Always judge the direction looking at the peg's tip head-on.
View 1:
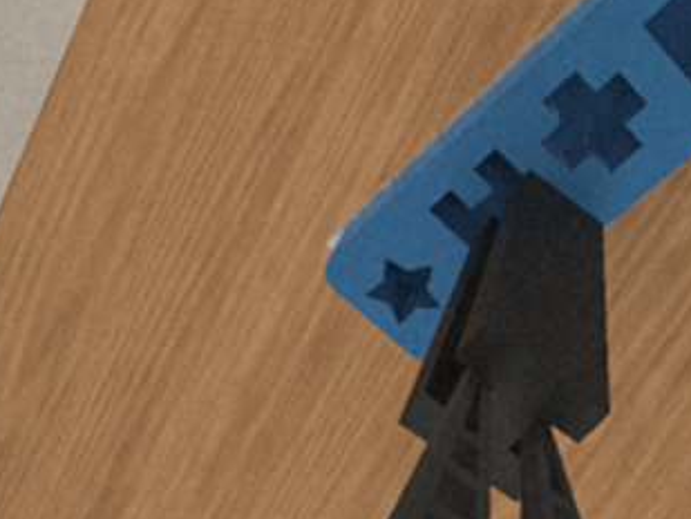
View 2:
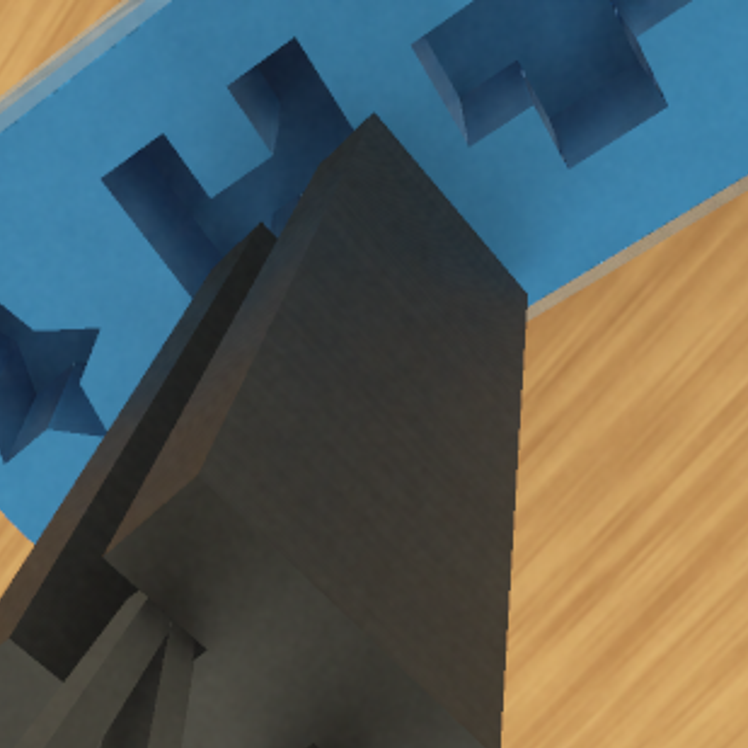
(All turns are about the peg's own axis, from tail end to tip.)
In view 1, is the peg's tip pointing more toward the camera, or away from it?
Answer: away
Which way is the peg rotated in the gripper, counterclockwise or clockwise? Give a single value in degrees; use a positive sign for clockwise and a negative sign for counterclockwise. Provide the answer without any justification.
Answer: 5
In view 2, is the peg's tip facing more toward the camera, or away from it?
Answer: away
